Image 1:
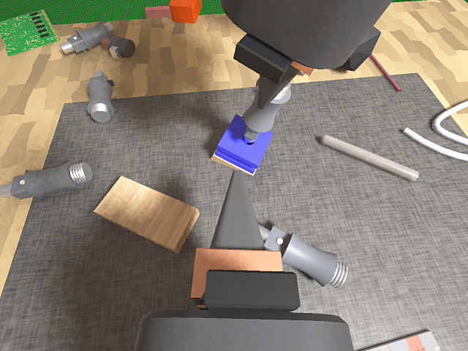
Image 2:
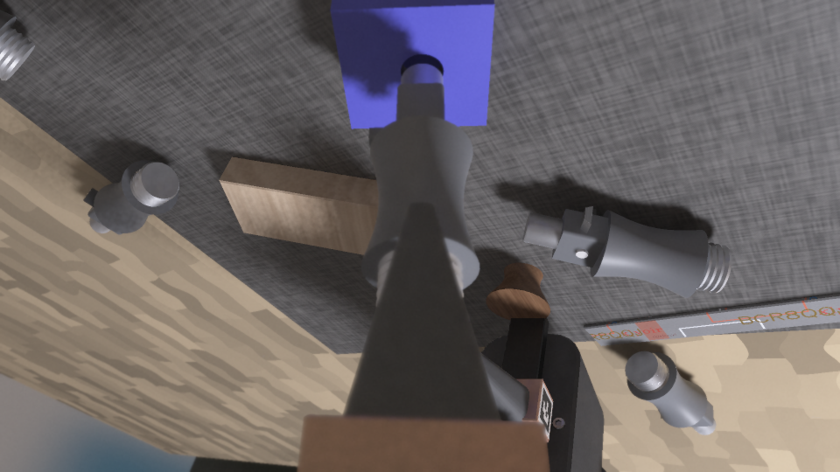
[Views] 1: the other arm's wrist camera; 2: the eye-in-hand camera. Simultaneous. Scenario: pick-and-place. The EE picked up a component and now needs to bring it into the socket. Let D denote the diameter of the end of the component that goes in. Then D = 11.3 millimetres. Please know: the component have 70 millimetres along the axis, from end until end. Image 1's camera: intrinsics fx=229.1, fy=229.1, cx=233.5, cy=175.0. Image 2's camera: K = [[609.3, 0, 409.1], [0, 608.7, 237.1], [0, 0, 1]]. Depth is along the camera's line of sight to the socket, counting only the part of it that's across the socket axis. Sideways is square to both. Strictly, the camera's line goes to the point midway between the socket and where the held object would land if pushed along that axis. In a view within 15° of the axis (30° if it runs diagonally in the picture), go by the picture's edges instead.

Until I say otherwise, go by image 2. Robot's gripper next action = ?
It's lined up and straight, so slide it straight in.
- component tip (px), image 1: (249, 137)
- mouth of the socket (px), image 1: (248, 139)
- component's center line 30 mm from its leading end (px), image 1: (259, 117)
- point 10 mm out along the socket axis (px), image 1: (251, 133)
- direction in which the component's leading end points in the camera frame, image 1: [-0.21, 0.39, 0.90]
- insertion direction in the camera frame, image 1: [-0.21, 0.39, 0.90]
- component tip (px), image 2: (422, 79)
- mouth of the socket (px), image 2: (422, 71)
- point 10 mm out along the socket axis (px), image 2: (422, 96)
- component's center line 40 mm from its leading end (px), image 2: (421, 194)
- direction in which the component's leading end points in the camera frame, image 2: [0.02, -0.82, 0.58]
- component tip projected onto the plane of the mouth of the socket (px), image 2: (422, 71)
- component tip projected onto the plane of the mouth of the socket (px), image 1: (248, 139)
